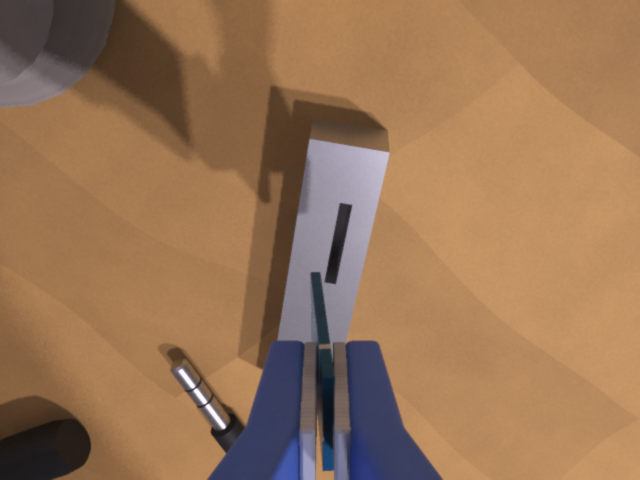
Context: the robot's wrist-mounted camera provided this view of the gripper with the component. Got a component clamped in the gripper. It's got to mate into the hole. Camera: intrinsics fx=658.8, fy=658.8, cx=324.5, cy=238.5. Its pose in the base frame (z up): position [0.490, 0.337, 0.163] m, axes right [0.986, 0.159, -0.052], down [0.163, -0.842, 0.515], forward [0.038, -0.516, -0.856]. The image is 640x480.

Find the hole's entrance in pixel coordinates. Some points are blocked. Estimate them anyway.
(337, 245)

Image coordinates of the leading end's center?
(315, 316)

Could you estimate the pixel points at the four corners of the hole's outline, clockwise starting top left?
(339, 202), (352, 204), (335, 284), (324, 282)

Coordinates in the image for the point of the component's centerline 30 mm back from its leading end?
(327, 418)

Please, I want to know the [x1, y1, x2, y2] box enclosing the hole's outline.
[324, 202, 352, 284]

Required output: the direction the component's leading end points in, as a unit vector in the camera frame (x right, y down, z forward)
[-0.08, -0.52, 0.85]

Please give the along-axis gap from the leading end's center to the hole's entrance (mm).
33 mm

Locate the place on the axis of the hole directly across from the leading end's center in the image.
(332, 322)

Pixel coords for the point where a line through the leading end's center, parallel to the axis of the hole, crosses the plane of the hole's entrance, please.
(323, 239)

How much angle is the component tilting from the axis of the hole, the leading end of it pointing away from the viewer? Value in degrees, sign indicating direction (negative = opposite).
0

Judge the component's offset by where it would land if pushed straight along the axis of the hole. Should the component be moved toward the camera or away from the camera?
away from the camera

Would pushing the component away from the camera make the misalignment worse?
No

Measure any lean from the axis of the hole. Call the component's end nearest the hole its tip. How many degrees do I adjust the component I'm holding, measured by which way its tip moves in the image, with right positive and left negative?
8°

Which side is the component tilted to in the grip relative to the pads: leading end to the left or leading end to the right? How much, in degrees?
left, 5°

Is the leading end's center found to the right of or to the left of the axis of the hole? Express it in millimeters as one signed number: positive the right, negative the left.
-4

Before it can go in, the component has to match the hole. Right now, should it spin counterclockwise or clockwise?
clockwise

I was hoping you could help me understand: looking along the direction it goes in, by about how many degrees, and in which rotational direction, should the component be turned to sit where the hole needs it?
9° clockwise

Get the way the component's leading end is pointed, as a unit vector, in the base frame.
[-0.14, -0.01, -0.99]

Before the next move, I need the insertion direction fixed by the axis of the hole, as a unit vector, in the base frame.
[0.00, 0.00, -1.00]
